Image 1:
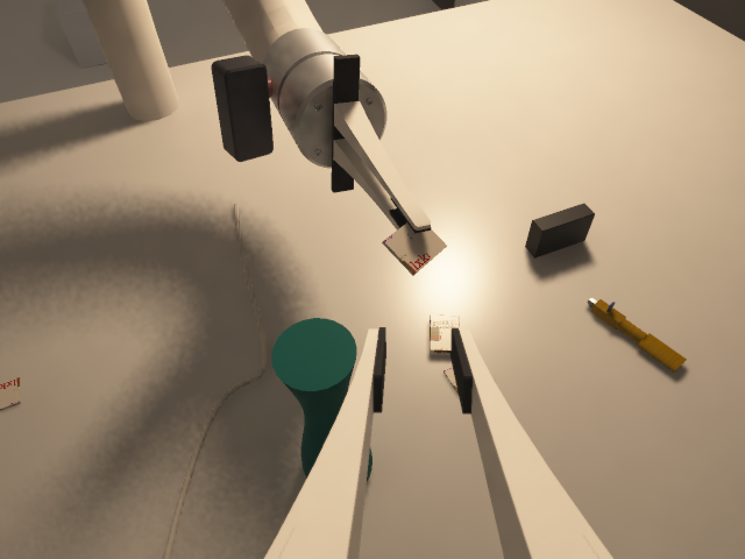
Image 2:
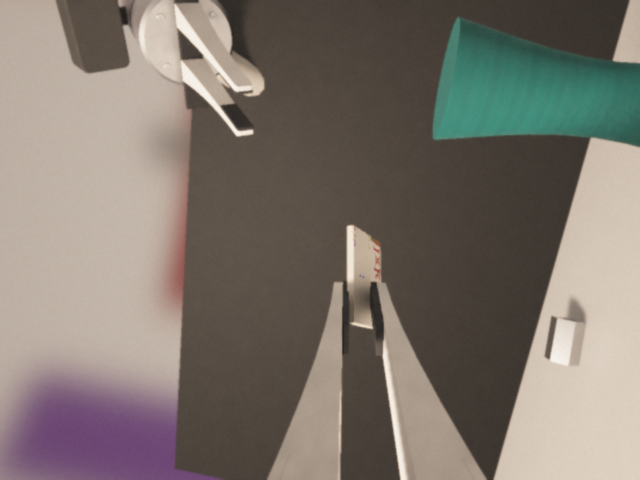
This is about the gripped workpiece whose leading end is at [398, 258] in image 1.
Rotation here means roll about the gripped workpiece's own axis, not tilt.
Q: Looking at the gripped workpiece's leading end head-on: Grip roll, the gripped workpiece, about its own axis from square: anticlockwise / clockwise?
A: clockwise
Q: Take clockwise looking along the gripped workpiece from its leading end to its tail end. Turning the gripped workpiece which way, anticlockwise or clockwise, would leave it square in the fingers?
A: anticlockwise
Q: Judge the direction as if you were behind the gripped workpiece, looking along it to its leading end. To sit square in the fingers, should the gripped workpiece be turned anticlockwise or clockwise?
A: clockwise
